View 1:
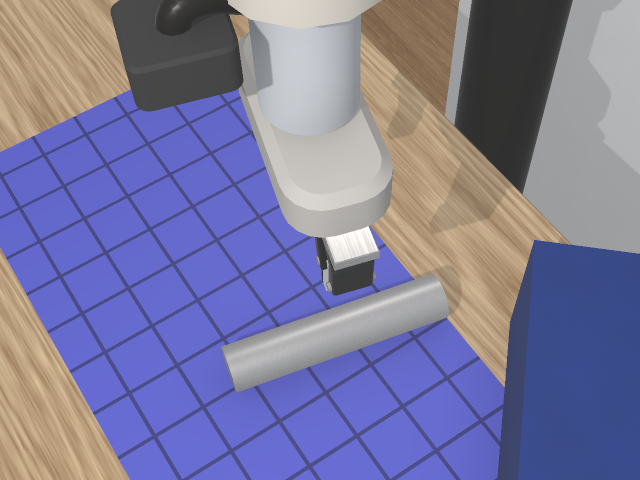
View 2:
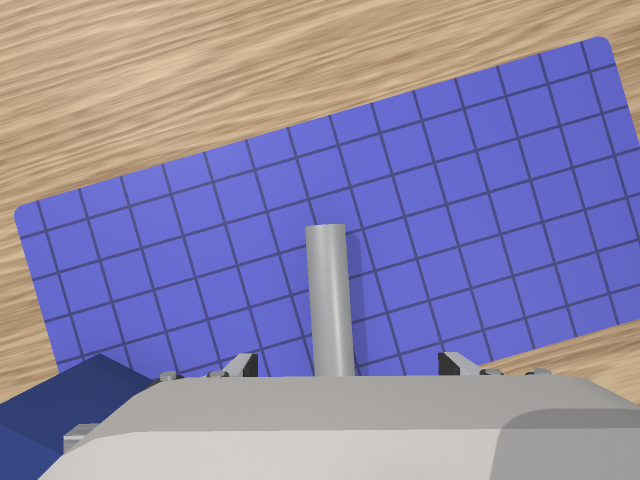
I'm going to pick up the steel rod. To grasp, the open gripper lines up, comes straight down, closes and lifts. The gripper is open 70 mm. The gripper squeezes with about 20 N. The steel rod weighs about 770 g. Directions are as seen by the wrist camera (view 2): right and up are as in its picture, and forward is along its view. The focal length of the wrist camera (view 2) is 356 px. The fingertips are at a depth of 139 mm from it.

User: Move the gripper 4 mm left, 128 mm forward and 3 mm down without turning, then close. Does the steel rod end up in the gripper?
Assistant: Yes.
